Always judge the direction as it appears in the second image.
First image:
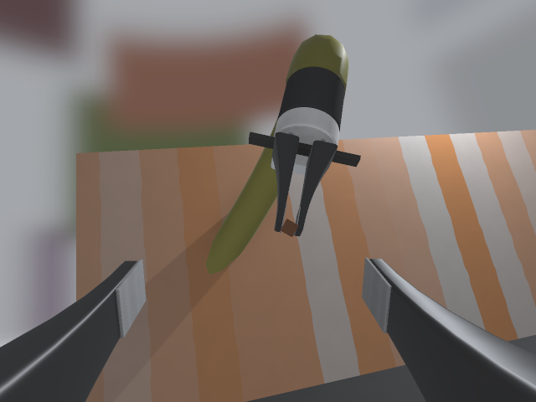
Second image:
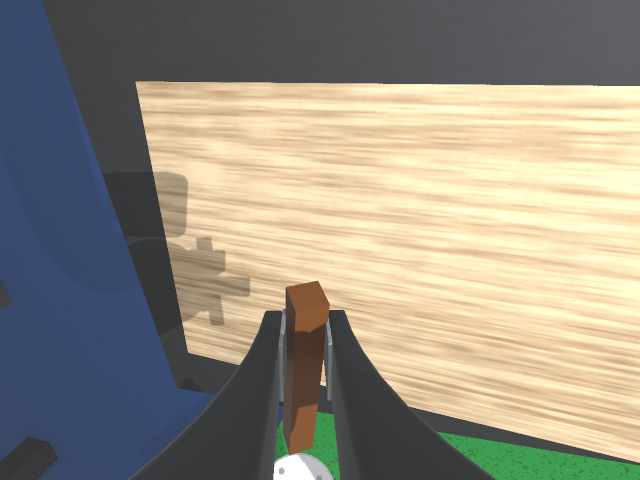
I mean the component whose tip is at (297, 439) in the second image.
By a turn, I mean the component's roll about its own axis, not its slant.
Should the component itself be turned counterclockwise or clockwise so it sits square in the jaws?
clockwise
